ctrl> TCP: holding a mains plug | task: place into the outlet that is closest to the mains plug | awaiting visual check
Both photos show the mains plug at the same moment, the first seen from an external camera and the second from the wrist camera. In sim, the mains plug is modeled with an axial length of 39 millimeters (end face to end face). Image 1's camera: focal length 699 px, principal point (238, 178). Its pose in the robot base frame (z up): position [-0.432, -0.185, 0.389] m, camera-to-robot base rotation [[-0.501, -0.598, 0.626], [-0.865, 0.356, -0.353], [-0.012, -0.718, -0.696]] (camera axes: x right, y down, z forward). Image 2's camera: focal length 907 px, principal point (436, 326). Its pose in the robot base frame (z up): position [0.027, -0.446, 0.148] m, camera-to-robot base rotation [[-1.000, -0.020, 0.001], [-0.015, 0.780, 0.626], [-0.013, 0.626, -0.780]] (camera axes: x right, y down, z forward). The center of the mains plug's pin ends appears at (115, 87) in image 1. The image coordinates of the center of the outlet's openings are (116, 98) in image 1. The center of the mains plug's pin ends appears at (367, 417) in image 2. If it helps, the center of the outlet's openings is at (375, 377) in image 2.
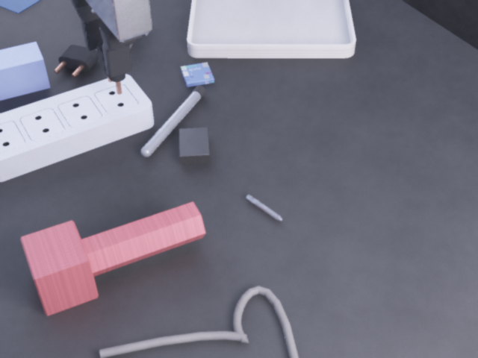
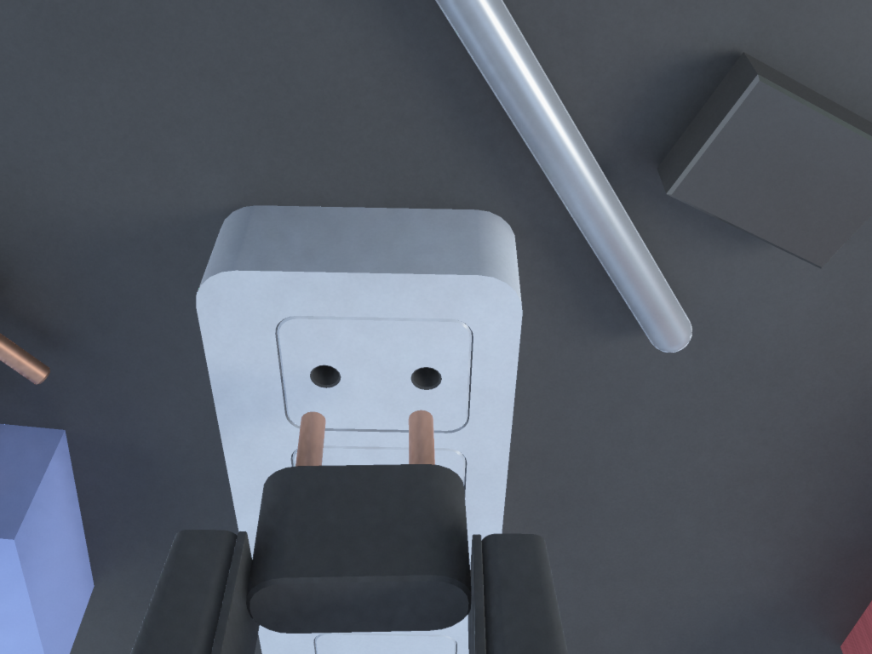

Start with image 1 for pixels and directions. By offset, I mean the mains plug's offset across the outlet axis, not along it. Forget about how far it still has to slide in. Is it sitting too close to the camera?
No

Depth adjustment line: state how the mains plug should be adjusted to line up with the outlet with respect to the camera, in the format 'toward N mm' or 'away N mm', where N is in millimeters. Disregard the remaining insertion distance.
toward 1.0 mm

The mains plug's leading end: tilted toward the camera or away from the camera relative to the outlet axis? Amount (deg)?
Away, 2 degrees

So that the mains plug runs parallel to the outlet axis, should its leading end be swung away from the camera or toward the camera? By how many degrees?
Toward, 2 degrees
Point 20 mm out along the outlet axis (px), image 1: (113, 79)
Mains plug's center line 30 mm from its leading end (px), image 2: (361, 557)
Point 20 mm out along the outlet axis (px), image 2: (368, 456)
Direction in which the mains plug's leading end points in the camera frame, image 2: [-0.03, -0.63, 0.78]
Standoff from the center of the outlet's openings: 11.7 mm
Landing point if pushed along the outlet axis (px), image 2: (371, 374)
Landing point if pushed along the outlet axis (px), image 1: (116, 98)

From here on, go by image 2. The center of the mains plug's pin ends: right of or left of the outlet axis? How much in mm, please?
Left, 0.8 mm
